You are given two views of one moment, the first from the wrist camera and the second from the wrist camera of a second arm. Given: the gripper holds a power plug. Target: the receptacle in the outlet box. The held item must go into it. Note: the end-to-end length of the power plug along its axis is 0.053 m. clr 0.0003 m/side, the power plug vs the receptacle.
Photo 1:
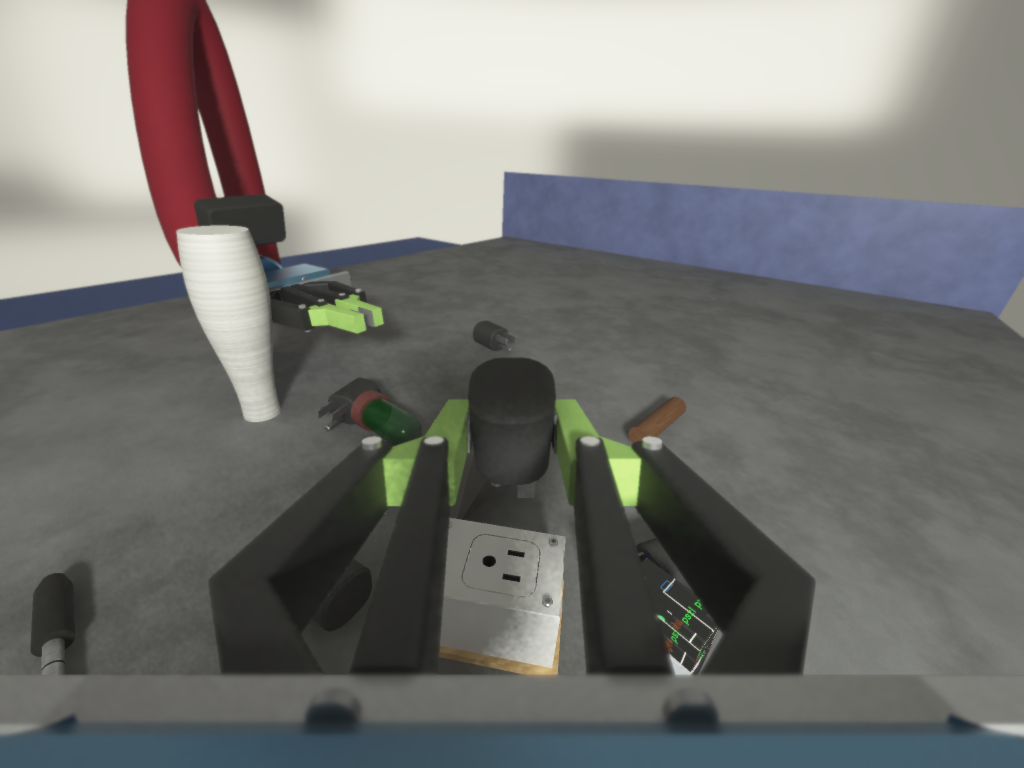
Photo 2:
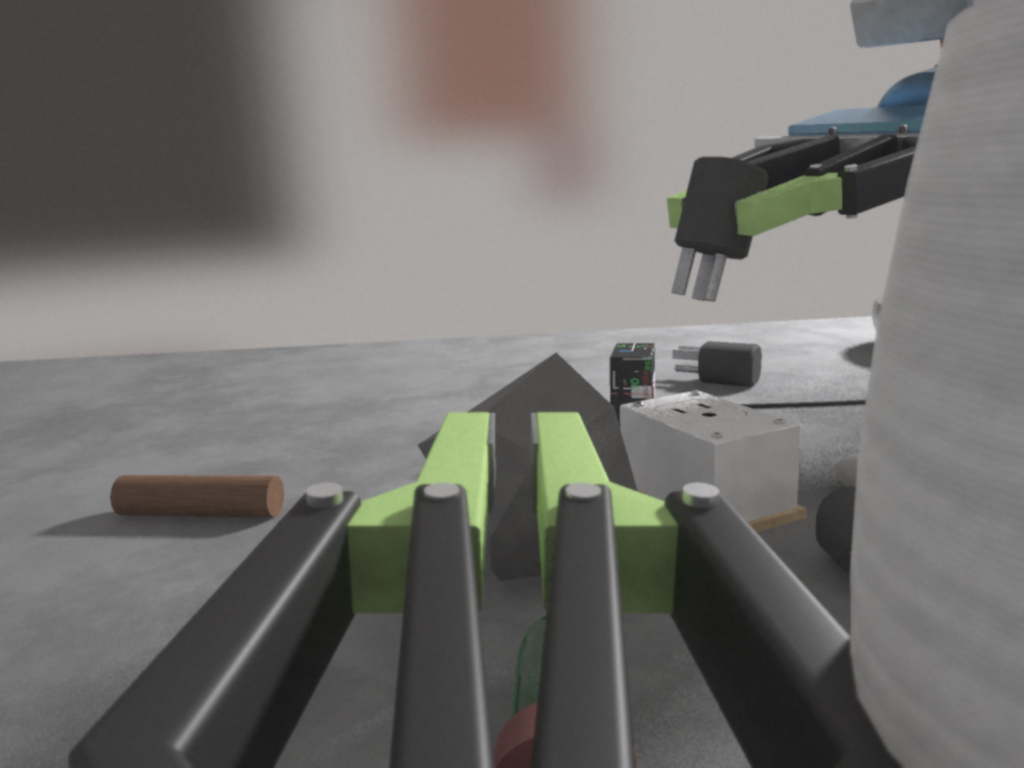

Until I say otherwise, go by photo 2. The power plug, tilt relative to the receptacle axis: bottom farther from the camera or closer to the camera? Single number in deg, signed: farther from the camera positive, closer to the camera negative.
-11
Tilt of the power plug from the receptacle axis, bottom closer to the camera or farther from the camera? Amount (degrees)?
closer, 11°
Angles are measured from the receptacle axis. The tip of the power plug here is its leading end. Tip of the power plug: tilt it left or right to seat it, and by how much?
Right by 13°
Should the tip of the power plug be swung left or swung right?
It should be swung right.
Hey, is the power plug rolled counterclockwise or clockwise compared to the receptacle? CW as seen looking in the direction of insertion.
counterclockwise
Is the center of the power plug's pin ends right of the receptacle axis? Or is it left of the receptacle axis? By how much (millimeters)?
left, 1.3 mm
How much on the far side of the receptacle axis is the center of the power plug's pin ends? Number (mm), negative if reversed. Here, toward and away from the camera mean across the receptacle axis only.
+1.5
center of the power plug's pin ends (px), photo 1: (512, 482)
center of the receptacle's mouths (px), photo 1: (502, 563)
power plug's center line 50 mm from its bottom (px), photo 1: (512, 392)
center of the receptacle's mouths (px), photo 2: (699, 411)
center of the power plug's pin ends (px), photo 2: (697, 298)
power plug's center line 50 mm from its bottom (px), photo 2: (729, 173)
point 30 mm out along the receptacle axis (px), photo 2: (700, 339)
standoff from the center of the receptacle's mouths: 46.2 mm
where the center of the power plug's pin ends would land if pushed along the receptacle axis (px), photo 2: (696, 410)
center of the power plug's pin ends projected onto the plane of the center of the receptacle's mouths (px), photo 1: (506, 563)
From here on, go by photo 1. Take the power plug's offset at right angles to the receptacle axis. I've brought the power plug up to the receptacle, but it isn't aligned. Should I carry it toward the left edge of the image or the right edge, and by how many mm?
The left edge, 2.0 mm
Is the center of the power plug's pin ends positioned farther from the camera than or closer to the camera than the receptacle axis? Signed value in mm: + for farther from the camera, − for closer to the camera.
-0.2
